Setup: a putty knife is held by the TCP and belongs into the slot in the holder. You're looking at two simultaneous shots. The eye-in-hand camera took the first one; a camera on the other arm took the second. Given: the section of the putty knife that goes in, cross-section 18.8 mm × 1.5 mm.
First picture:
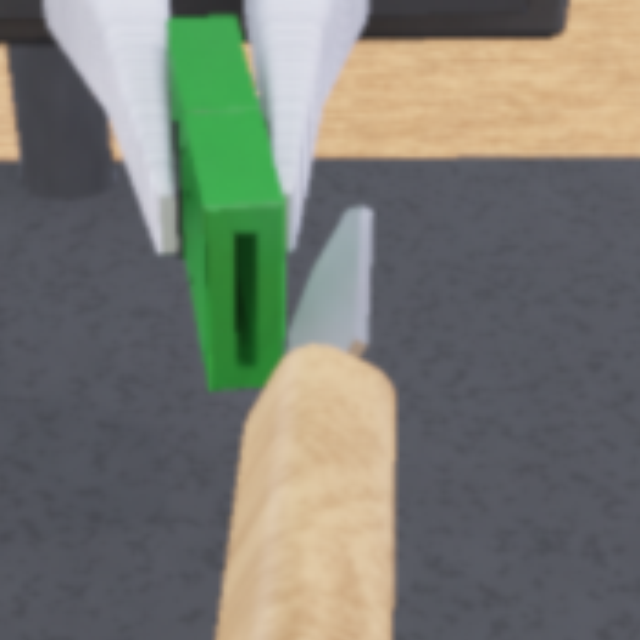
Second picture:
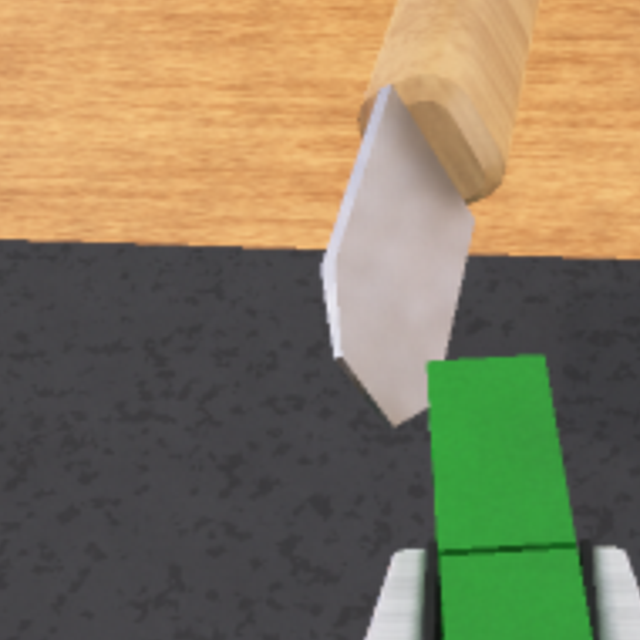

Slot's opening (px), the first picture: (245, 302)
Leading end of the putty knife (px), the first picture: (332, 242)
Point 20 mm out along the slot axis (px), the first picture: (265, 391)
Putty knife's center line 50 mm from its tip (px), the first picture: (315, 461)
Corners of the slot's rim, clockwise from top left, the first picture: (233, 232), (257, 231), (257, 366), (235, 368)
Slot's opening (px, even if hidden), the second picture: (487, 472)
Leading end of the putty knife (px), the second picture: (365, 393)
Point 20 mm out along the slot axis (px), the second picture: (474, 350)
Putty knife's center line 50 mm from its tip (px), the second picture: (442, 106)
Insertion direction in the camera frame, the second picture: [0.07, 0.69, -0.72]
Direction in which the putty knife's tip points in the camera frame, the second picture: [-0.12, 0.74, -0.67]
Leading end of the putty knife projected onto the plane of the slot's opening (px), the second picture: (365, 405)
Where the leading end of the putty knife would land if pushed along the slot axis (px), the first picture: (329, 234)
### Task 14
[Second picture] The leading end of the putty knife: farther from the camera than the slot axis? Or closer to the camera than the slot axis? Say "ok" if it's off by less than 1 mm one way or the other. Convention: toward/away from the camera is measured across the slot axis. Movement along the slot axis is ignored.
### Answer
Closer
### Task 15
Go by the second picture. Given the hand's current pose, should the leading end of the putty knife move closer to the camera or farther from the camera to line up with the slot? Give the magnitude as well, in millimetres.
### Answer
Farther, 9.1 mm
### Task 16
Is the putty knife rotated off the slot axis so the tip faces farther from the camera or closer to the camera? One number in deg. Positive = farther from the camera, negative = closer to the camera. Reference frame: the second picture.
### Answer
4
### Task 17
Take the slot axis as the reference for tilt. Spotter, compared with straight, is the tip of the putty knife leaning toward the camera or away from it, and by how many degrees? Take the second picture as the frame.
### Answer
Away from the camera, 4°
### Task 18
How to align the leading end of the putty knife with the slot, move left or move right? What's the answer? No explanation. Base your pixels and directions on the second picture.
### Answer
Right
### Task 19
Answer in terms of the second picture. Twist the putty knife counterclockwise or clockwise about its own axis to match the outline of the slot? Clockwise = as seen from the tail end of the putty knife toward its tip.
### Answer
Counterclockwise
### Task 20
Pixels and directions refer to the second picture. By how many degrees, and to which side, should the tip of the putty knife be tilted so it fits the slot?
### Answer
11° to the right
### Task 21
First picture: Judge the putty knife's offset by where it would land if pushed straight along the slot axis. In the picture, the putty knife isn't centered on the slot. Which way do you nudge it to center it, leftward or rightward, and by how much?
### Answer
Leftward, 12.9 mm
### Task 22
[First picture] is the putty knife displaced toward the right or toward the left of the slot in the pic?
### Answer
toward the right
